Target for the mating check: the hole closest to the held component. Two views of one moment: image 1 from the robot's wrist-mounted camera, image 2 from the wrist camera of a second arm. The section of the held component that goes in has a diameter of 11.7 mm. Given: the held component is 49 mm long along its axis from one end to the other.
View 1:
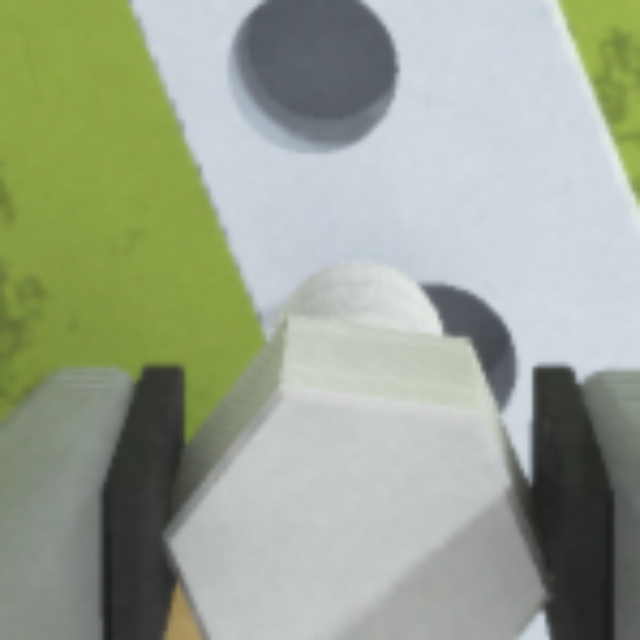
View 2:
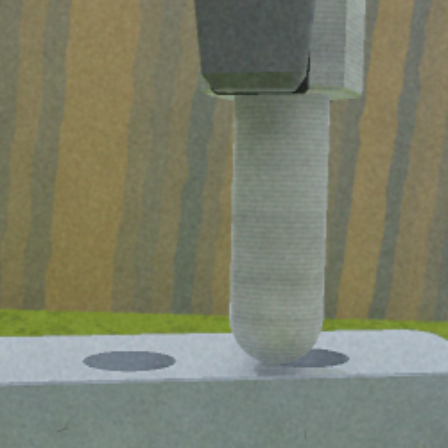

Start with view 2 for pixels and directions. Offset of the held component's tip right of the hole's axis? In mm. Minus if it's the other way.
-3.6

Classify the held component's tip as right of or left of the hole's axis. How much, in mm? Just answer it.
3.6 mm left

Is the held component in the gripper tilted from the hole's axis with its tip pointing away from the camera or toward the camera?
Toward

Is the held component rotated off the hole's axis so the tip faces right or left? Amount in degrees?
0°

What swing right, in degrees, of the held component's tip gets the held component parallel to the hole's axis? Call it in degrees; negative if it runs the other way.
0

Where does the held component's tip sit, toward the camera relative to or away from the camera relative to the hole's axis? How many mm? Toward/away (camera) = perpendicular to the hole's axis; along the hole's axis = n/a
4.8 mm toward

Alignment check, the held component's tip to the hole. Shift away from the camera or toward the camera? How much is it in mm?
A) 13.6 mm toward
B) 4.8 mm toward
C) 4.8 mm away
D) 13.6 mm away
C
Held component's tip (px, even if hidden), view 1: (358, 325)
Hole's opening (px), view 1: (432, 365)
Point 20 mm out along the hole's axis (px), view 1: (425, 452)
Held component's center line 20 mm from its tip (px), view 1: (357, 406)
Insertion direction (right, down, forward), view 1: [0.07, -0.10, 0.99]
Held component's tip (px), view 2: (274, 363)
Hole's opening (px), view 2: (302, 357)
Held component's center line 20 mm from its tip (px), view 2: (279, 204)
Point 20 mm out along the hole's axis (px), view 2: (306, 204)
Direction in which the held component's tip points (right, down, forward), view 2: [-0.02, 1.00, 0.10]
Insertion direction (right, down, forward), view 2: [0.00, 0.99, 0.15]
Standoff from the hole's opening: 0.2 mm
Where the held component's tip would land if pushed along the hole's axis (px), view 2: (274, 364)
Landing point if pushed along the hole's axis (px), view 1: (358, 325)

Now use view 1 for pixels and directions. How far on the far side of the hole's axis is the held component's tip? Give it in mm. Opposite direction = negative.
-2.1
